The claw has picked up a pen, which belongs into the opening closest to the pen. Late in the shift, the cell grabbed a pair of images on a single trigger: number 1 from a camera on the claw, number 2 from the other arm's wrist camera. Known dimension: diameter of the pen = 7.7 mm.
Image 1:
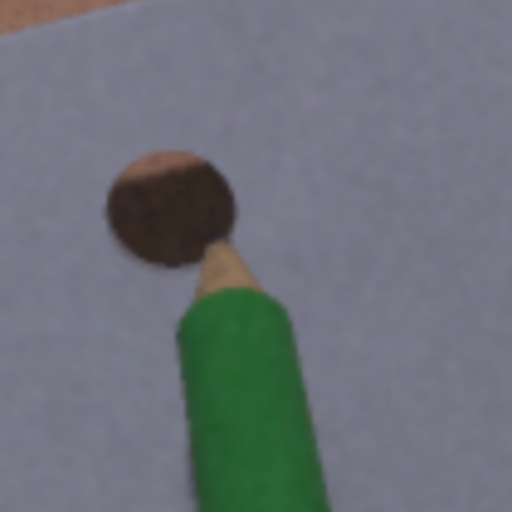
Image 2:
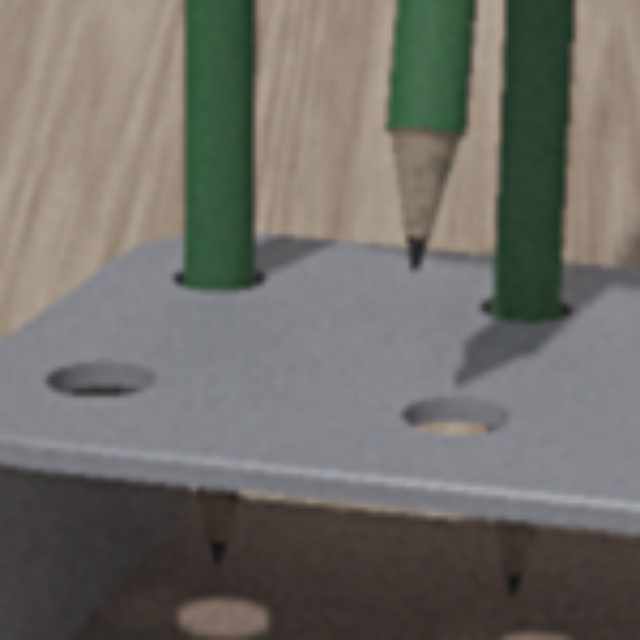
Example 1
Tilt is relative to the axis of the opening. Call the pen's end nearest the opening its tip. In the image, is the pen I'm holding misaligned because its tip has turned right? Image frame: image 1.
No
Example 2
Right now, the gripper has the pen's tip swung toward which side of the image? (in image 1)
Left
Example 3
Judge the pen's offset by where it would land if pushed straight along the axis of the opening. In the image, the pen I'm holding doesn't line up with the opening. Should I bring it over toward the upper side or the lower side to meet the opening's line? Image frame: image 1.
lower
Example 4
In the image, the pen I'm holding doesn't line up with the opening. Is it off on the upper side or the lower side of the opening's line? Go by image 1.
upper
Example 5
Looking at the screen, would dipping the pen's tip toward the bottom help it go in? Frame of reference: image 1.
Yes
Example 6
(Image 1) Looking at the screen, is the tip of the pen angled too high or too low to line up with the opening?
Too high
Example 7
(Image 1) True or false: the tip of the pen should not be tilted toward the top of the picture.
True
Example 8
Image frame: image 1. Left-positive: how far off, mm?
-3.8 mm
